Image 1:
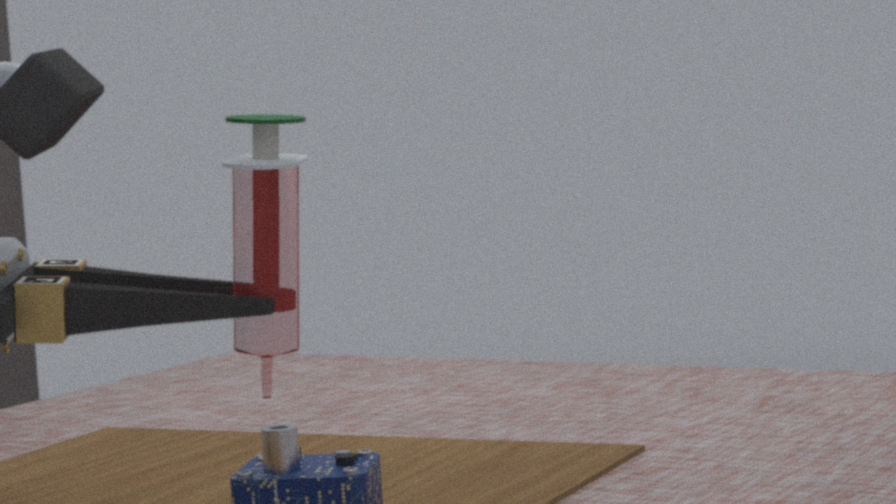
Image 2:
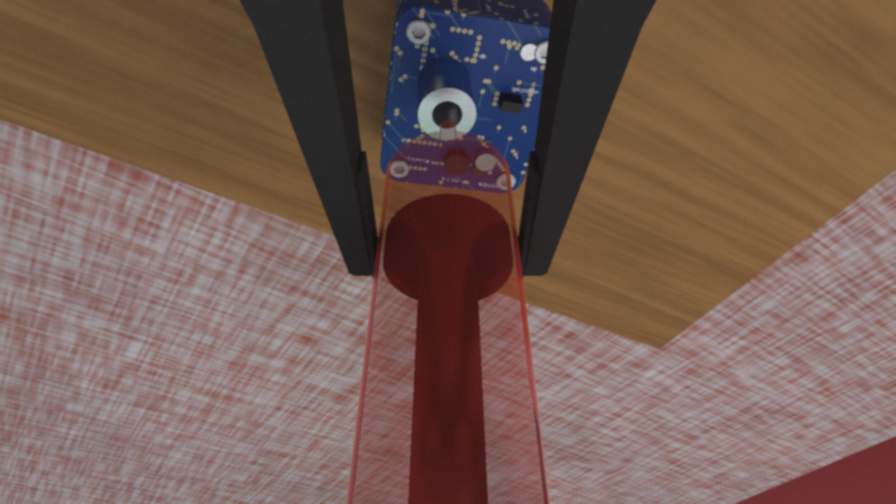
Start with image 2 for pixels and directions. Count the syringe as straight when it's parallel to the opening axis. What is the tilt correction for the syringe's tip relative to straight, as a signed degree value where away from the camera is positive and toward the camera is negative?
+4°
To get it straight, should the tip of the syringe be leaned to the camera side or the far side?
Lean it 4° to the far side.
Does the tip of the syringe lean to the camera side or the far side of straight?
It leans to the camera side, by 4°.
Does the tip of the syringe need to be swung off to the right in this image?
No.
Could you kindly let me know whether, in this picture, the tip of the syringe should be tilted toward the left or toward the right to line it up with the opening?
The tip should be tilted toward the left.
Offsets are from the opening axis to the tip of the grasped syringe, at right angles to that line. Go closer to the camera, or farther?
Farther.
